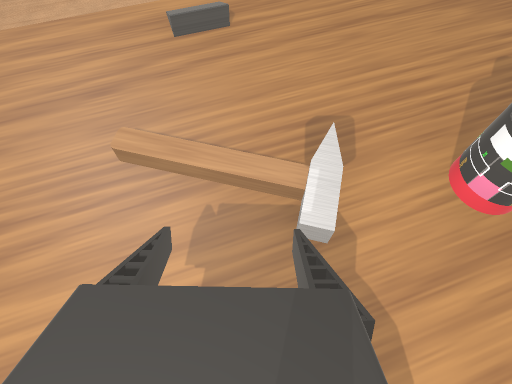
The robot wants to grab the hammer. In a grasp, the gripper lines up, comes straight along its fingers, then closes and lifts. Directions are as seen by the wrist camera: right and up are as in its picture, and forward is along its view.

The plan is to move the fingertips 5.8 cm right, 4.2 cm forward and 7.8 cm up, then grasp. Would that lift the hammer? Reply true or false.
false

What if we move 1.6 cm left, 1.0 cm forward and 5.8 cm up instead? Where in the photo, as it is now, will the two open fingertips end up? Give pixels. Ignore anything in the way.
[146, 130] and [261, 132]

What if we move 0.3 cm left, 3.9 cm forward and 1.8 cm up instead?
[182, 201] and [281, 203]

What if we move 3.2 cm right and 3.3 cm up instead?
[232, 174] and [353, 177]

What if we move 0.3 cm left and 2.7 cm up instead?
[166, 186] and [287, 189]
